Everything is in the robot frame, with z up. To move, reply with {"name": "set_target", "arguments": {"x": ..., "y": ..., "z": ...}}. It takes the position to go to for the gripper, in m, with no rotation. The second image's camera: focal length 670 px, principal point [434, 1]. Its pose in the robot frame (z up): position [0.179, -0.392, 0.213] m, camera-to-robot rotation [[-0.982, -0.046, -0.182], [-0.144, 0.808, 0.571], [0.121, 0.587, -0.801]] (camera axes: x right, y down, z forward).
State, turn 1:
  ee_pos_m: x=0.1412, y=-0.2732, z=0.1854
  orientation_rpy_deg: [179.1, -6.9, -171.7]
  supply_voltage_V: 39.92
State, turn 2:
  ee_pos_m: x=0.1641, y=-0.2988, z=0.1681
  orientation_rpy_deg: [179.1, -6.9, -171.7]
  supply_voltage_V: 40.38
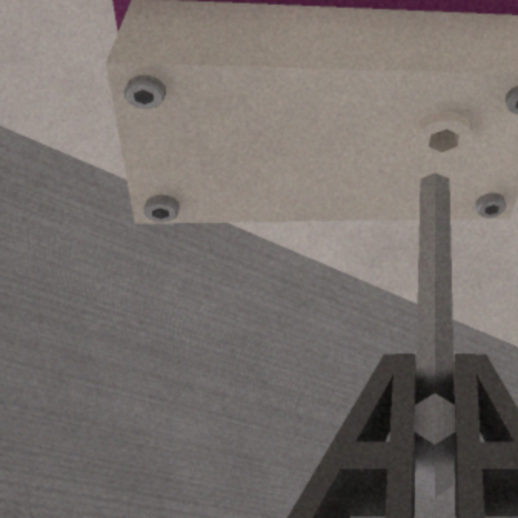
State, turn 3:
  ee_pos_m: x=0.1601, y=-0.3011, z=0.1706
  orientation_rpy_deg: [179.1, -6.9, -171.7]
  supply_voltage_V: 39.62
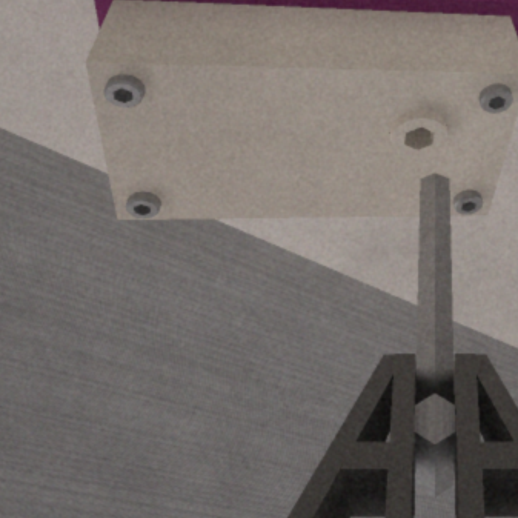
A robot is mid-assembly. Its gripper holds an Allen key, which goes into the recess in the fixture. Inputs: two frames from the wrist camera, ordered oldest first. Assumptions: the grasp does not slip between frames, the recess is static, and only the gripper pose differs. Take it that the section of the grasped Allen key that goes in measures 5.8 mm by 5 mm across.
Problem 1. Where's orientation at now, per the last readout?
[179.1, -6.9, -171.7]
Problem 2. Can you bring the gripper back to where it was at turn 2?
{"name": "set_target", "arguments": {"x": 0.1641, "y": -0.2988, "z": 0.1681}}
